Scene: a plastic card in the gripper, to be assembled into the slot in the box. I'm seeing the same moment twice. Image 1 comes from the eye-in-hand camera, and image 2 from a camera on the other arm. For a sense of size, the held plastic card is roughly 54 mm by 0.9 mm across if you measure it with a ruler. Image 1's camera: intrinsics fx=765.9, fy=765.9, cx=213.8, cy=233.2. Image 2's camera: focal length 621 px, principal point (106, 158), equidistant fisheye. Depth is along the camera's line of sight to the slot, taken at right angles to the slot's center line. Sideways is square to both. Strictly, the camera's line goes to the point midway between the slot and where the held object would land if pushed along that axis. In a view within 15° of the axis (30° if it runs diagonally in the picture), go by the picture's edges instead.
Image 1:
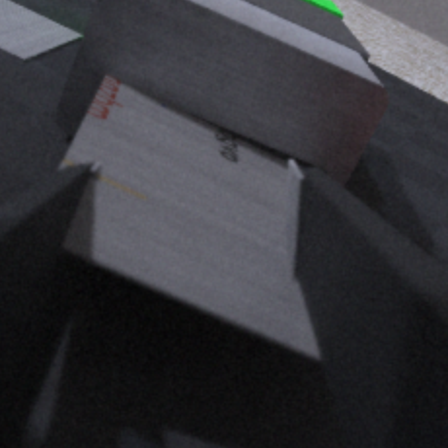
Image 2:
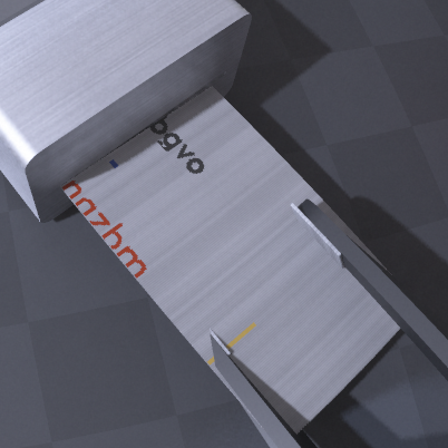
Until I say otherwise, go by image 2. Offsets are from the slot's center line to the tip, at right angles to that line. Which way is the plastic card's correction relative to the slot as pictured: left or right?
Right
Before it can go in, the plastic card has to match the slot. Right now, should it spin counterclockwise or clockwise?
counterclockwise
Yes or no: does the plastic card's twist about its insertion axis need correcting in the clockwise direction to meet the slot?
No
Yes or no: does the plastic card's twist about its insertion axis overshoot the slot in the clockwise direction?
Yes
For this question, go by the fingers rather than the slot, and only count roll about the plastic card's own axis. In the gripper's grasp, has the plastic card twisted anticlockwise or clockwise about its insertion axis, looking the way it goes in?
Clockwise
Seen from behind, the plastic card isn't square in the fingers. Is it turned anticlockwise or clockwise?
clockwise
